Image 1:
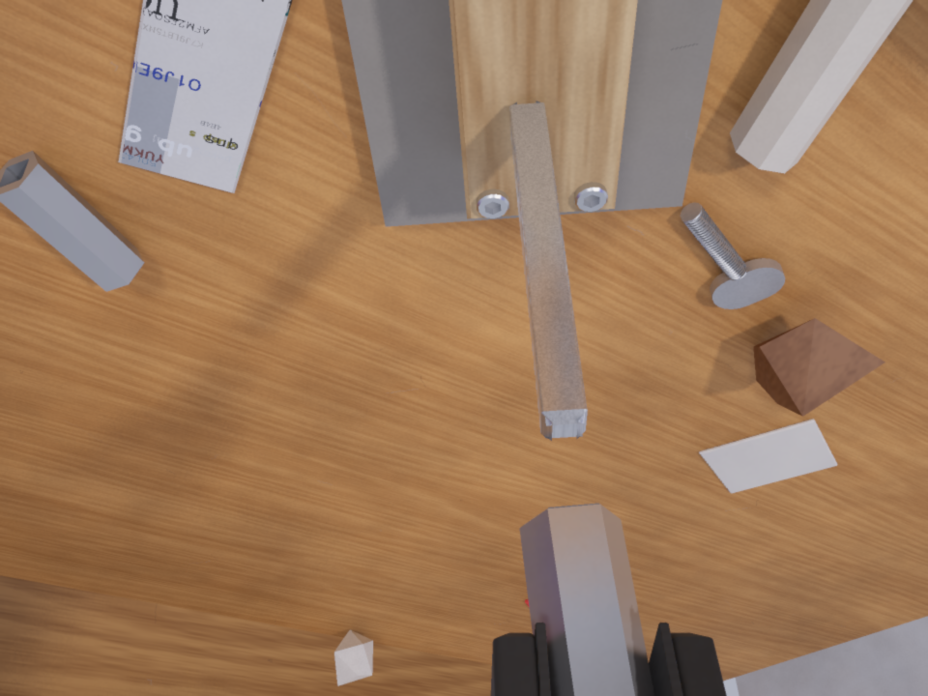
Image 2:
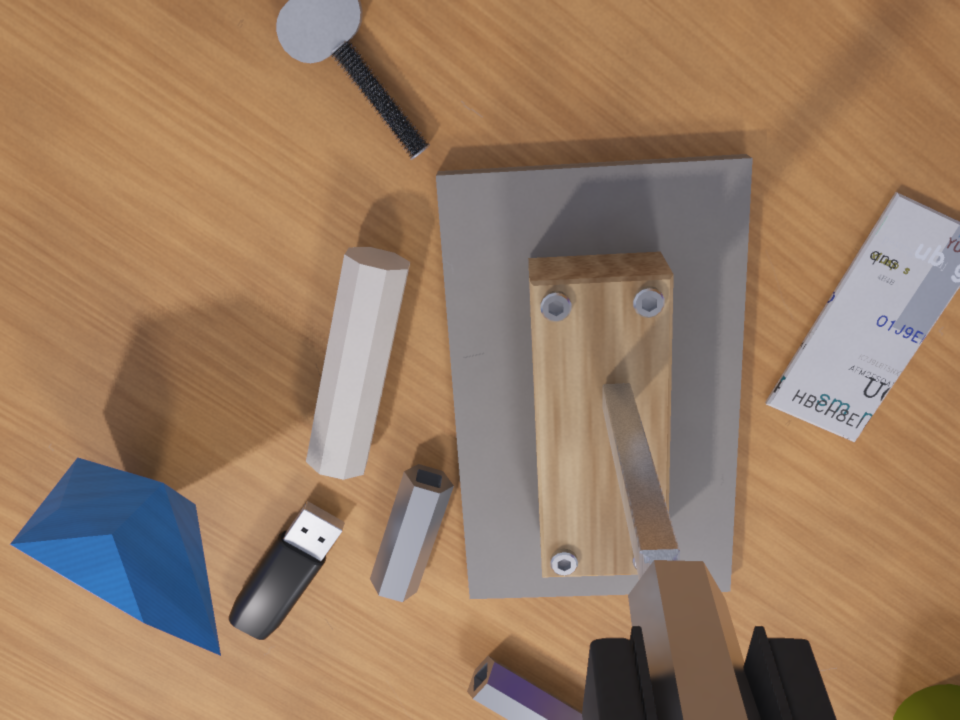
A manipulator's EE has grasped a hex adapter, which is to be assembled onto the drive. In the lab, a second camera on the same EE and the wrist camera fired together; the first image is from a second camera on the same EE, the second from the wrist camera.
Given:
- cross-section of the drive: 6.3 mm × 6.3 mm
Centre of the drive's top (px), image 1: [564, 431]
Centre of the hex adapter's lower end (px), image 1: [569, 521]
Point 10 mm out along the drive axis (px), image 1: [572, 496]
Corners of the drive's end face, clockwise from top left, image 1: [546, 422], [584, 420], [582, 439], [545, 441]
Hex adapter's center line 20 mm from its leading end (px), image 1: [594, 676]
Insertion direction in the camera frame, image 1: [-0.04, -0.81, 0.59]
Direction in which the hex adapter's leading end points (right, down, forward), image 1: [-0.08, -0.83, 0.54]
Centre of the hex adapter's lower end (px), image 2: [676, 595]
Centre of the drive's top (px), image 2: [660, 572]
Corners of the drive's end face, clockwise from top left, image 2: [644, 558], [677, 557], [677, 585], [644, 586]
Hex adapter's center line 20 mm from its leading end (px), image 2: [696, 689]
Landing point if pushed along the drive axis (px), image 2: [663, 549]
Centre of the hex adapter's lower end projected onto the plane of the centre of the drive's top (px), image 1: [561, 446]
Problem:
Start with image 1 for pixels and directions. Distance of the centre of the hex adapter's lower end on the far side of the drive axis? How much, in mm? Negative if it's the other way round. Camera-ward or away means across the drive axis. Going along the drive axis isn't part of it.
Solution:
4.2
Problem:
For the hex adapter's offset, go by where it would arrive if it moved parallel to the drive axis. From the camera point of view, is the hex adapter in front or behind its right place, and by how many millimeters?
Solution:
Behind, 4.2 mm
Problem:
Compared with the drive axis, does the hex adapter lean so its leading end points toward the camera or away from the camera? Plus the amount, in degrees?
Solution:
Toward, 3°
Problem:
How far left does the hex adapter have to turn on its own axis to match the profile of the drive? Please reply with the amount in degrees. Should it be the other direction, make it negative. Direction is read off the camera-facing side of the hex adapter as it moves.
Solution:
-28
